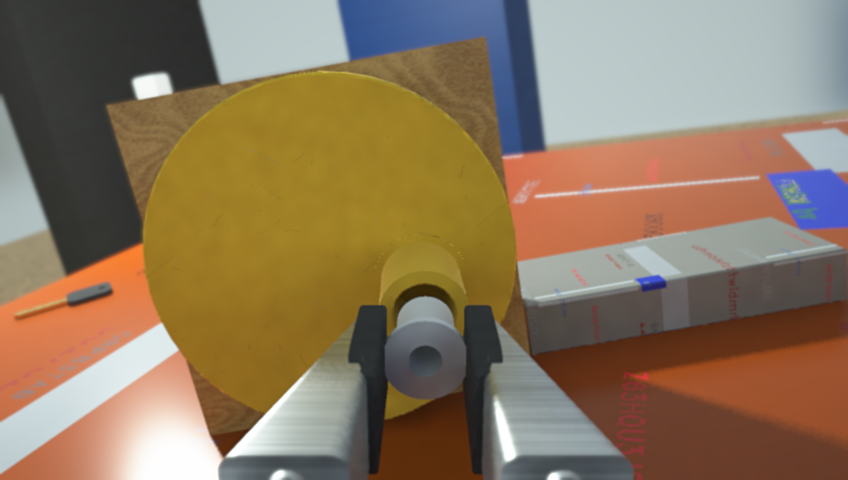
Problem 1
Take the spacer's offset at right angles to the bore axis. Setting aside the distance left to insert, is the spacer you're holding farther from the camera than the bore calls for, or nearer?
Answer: Farther
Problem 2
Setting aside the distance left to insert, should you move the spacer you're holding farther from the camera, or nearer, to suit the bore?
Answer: Nearer
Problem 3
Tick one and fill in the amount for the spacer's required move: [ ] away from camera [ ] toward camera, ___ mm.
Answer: Toward camera, 0.8 mm
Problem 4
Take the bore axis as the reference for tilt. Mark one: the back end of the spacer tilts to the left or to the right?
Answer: left
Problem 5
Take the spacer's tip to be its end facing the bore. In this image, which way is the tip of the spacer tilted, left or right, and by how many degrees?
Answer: Right, 2.3 degrees
